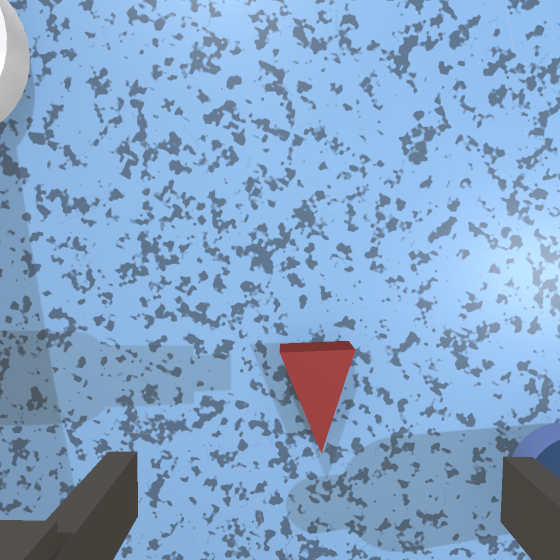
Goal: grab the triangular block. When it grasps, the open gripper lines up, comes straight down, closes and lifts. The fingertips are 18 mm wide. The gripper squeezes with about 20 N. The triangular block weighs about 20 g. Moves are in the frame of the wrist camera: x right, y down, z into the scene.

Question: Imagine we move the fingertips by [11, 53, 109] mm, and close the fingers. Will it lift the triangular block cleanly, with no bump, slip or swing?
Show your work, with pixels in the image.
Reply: Open fingertips: [231, 470] and [405, 472]
Their height above the table: 6 mm
Way in: clear.
Between the pads: nothing. They close 9 mm to the side of it.
Answer: No
